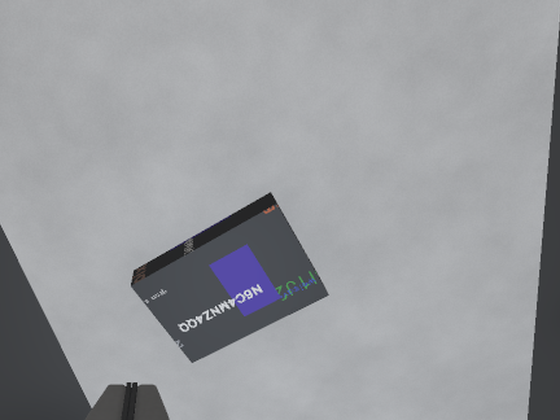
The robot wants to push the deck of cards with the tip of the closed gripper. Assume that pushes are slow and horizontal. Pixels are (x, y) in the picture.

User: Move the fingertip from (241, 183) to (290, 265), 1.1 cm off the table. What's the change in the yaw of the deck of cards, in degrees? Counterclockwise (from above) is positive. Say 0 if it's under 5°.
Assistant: -40
